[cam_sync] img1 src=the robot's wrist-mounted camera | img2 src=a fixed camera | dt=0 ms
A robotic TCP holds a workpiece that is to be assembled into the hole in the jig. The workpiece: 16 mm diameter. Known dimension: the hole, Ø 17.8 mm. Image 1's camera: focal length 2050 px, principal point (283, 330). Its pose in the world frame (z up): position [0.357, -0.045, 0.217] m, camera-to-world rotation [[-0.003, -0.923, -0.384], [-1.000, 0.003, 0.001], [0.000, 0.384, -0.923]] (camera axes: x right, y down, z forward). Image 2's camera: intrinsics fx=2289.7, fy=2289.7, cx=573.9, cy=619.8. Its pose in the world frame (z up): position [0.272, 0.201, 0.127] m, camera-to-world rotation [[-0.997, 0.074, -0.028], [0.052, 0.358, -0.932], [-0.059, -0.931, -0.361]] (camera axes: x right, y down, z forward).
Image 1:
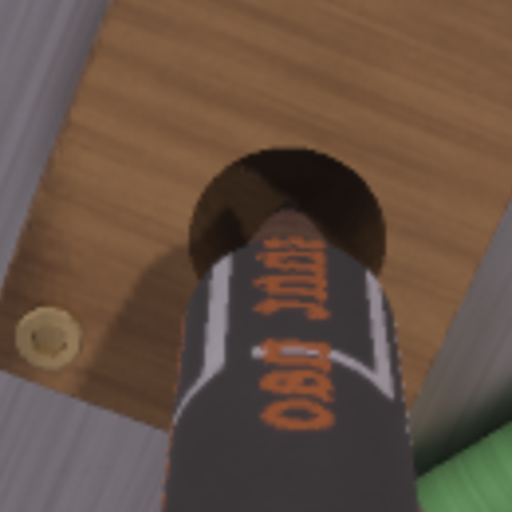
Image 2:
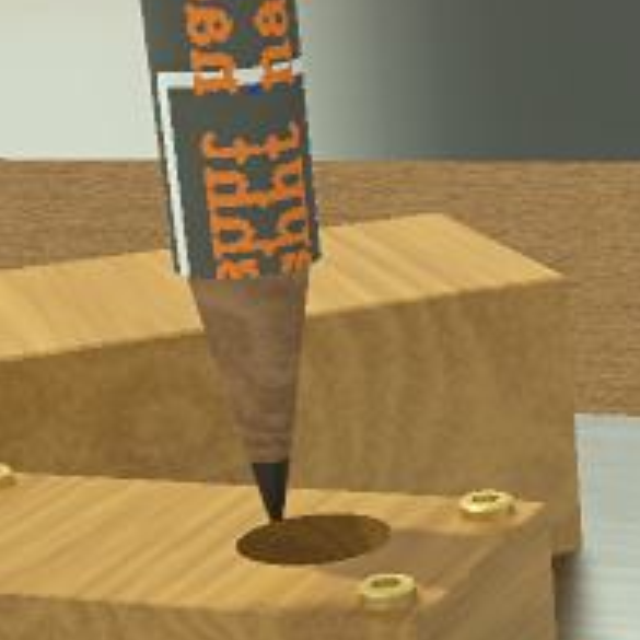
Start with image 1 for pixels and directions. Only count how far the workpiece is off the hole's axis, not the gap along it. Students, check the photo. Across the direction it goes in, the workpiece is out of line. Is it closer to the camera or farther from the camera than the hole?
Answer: Closer
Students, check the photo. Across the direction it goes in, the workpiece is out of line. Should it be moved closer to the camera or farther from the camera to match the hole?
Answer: Farther
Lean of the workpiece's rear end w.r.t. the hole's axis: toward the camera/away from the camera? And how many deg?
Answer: 0.0°
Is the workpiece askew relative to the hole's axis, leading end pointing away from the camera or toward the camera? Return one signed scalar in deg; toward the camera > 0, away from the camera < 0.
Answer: 0.0
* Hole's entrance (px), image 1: (287, 241)
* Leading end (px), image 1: (288, 208)
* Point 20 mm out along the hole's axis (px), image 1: (288, 326)
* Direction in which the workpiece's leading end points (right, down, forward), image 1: [0.00, -0.38, 0.92]
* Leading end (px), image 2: (276, 519)
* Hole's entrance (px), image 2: (314, 538)
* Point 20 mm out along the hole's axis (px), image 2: (296, 367)
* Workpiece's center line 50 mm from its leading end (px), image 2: (225, 67)
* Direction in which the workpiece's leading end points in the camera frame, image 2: [0.06, 0.93, 0.36]
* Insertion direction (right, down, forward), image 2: [0.06, 0.93, 0.36]
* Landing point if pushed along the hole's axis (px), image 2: (278, 541)
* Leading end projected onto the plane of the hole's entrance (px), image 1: (288, 199)
